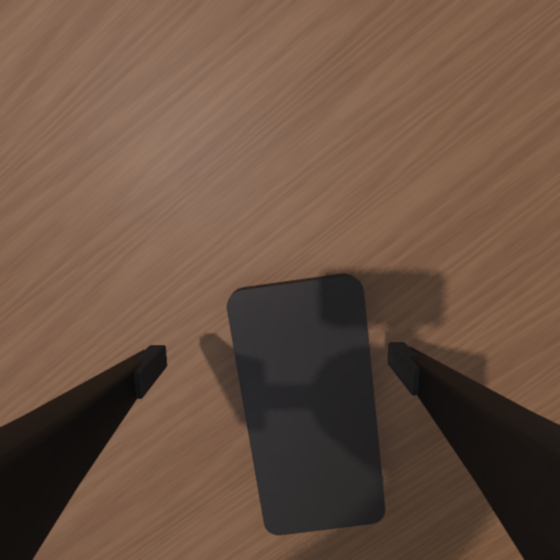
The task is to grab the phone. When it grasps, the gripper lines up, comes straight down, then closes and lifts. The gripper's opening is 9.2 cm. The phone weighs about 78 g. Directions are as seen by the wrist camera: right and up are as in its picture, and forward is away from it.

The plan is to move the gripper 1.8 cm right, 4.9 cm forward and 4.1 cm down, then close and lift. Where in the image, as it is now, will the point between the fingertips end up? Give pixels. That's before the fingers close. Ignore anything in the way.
(309, 406)

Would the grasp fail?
No

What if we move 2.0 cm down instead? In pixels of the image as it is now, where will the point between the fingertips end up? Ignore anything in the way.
(277, 403)

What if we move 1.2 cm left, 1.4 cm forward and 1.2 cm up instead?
(252, 320)

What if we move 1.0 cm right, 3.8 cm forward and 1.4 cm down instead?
(296, 364)

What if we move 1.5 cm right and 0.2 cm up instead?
(312, 350)

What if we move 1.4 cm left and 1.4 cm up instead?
(243, 320)
